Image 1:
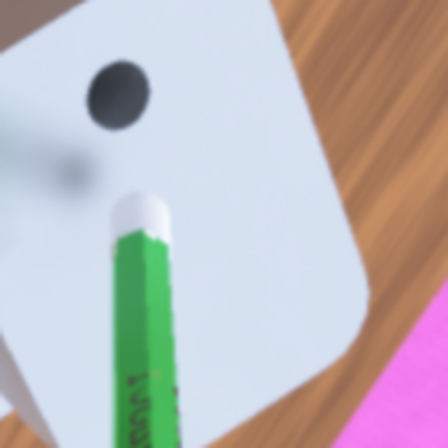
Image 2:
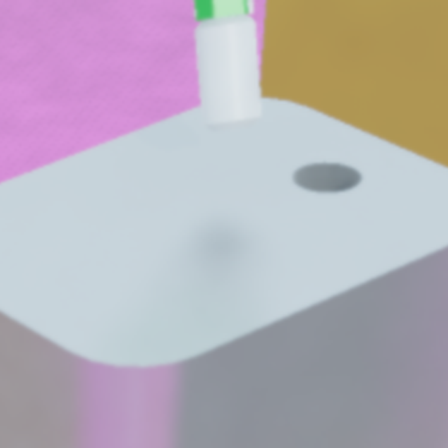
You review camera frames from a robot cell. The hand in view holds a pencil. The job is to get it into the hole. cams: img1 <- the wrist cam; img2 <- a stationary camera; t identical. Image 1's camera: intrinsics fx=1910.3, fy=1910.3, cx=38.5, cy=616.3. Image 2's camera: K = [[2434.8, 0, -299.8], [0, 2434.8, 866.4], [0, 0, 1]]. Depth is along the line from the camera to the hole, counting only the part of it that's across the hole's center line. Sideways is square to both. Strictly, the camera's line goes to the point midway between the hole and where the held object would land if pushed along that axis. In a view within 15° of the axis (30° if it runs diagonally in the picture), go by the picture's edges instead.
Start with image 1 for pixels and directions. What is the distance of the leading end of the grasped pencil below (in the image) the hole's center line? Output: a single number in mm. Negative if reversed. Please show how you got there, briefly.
Leading end at (139, 216), hole at (118, 96)
Gap along the axis ≈ 8.4 mm
Pushed straight in, it lands at (111, 195)
Its miss has a component of 85.9 px toward the bottom of the picture
Scale that way ≈ 7.83 px/mm
Offset = 85.9 / 7.83 = 11.0 mm
So: +11.0
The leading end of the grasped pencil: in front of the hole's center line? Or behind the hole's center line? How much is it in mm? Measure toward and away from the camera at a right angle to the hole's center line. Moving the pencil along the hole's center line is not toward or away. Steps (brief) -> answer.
Image 1: leading end at (139, 216), hole at (118, 96)
Image 2: leading end at (232, 128), hole at (326, 177)
Let g be the gap along the axis, d the offset away from image 1's camera, and s the offset downward in image 1
s ≈ 11.0 mm
In image 1 it looks 10.3 mm out along the axis: 0.5 g + 0.87 d - 0.04 s = 10.3
In image 2 it looks 5.8 mm out along the axis: 0.9 g - 0.41 d + 0.11 s = 5.8
Solving: g = 8.5 mm, d = 7.5 mm
So: 7.5 mm behind
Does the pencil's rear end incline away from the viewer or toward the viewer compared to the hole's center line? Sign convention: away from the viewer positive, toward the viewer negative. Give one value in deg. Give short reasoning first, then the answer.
Leading end at (139, 216)
50 mm back along its center line: (144, 382)
If it were straight, that would be at (337, 363)
The difference has a component of 121.7 px toward the viewer
At about 7.35 px/mm, that's 121.7 / 7.35 = 16.6 mm
Its rear end leans asin(16.6 / 50) = 19° that way, so its leading end points away from the viewer
So: -19
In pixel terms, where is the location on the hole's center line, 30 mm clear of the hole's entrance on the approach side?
(227, 165)
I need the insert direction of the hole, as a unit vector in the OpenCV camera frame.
[-0.39, -0.48, 0.78]
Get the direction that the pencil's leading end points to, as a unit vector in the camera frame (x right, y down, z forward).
[0.03, -0.53, 0.85]
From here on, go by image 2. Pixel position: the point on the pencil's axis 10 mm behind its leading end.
(226, 48)
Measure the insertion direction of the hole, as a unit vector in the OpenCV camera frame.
[0.08, 0.75, 0.65]
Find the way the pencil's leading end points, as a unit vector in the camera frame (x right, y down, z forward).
[0.14, 0.95, 0.28]
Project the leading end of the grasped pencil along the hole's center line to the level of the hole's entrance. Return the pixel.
(228, 189)
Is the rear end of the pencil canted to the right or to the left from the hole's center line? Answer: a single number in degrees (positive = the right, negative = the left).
-9
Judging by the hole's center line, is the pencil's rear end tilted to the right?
no
